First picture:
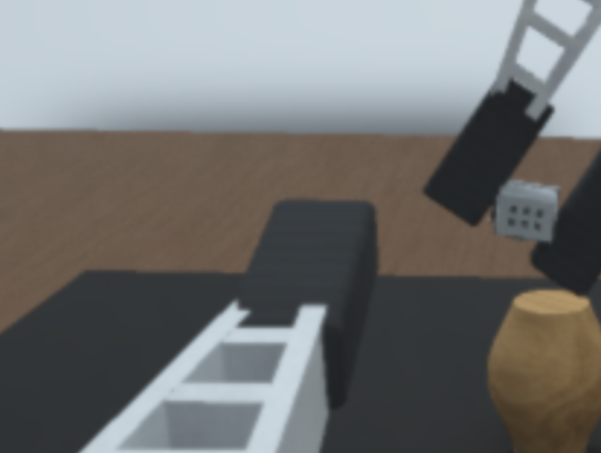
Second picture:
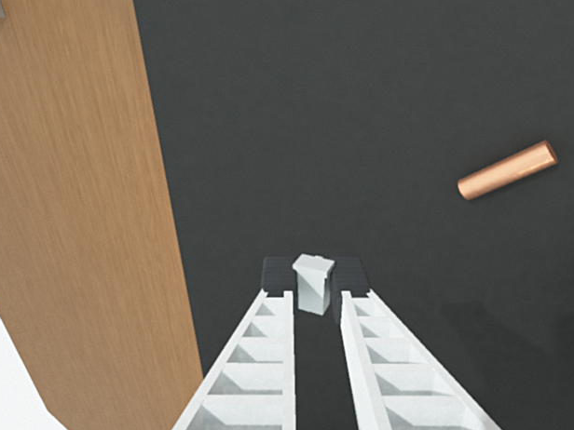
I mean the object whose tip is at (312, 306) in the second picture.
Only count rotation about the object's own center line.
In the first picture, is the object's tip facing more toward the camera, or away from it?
Toward
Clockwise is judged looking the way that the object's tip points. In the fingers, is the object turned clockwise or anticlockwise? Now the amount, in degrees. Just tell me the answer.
Clockwise, 24°
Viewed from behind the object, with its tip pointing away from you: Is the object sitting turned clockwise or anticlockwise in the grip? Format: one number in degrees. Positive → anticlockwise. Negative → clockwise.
-24
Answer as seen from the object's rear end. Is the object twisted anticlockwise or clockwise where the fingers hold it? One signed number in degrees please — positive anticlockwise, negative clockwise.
-24
